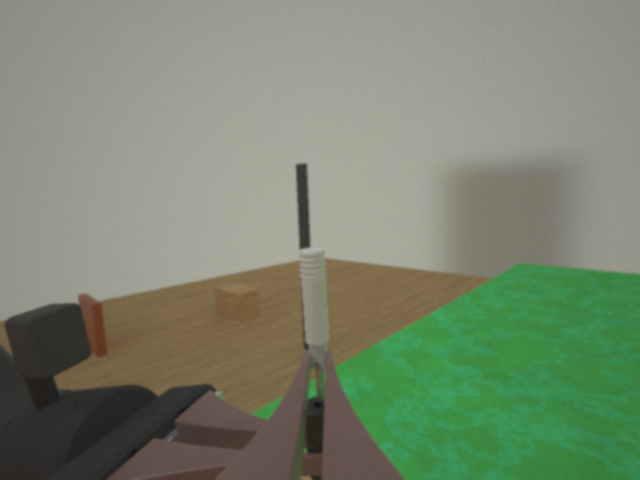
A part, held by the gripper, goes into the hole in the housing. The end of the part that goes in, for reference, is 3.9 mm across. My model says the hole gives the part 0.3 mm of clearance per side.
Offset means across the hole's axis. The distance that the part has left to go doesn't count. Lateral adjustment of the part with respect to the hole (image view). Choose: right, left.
Left

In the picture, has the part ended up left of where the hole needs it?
No
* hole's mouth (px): (317, 404)
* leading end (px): (321, 397)
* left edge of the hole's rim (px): (312, 405)
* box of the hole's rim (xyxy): [312, 401, 322, 408]
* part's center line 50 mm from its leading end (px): (314, 287)
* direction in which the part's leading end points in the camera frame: [0.06, 0.99, 0.16]
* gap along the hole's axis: 0.31 cm
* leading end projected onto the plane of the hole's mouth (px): (321, 404)
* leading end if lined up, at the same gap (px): (317, 398)
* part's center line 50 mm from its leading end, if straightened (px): (313, 287)
